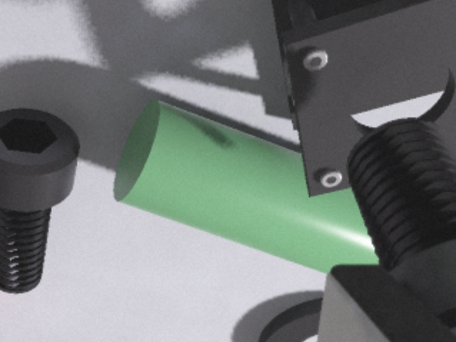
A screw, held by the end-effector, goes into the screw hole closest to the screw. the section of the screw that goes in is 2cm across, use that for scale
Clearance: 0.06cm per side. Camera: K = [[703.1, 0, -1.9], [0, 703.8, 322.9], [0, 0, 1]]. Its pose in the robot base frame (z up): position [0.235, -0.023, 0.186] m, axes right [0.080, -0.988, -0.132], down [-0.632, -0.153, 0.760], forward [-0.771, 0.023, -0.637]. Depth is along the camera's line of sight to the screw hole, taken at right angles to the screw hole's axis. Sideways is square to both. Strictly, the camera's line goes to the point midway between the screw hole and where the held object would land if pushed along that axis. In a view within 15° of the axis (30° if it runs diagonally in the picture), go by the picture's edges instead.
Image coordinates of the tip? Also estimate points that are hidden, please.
[394, 155]

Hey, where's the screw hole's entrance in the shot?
[400, 100]

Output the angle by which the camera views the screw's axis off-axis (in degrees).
41 degrees

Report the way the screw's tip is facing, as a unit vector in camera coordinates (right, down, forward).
[0.09, -0.75, 0.65]

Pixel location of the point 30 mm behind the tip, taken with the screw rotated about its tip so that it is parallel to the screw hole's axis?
[430, 252]

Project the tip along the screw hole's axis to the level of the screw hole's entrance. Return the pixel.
[378, 113]

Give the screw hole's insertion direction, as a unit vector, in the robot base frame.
[0.00, 0.00, -1.00]

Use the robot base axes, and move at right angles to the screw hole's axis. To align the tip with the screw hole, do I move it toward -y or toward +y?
-y

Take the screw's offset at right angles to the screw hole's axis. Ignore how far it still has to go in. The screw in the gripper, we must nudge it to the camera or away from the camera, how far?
To the camera, 0.8 mm.

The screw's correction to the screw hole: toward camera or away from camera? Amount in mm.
Toward camera, 0.8 mm.

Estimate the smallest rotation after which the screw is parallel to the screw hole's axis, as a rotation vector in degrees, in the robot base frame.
[-2, -1, 0]

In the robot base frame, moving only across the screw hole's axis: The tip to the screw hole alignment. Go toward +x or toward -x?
+x

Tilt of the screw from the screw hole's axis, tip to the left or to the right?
left

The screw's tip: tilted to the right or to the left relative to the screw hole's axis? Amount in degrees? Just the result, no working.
left, 3 degrees

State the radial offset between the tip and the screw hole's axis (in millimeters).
5.0 mm
